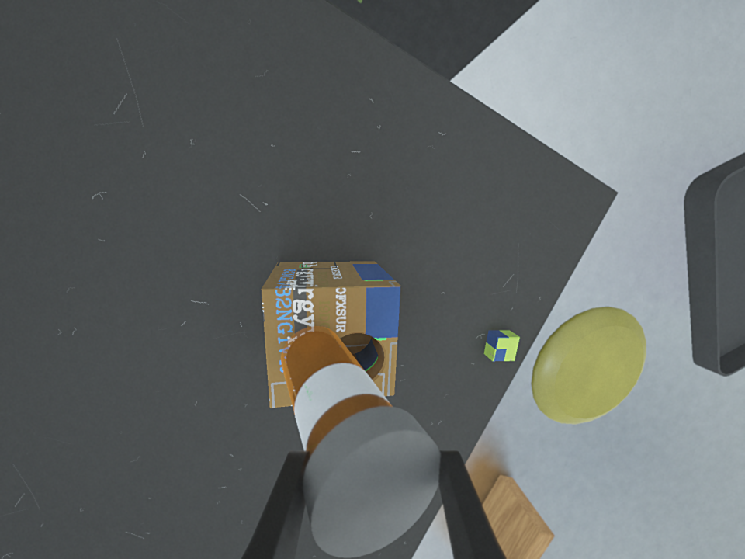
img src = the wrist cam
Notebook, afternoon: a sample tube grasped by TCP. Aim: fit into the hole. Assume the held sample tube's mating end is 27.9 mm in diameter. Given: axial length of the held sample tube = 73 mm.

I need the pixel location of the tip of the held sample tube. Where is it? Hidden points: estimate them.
[312, 354]
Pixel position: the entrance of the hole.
[356, 361]
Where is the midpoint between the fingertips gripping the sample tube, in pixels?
[374, 458]
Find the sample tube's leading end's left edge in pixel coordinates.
[284, 362]
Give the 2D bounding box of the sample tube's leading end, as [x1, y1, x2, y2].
[284, 328, 338, 378]
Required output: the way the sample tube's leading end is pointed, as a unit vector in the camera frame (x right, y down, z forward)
[-0.41, -0.23, 0.88]
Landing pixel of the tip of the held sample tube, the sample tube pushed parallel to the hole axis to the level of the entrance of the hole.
[312, 349]
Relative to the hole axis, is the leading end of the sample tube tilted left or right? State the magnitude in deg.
13 degrees left
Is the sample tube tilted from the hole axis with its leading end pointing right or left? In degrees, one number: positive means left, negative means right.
13
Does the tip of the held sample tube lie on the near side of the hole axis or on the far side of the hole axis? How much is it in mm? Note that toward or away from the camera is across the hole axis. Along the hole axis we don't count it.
10 mm to the near side
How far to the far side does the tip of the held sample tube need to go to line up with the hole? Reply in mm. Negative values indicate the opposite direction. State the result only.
10
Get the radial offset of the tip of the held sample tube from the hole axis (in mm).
22
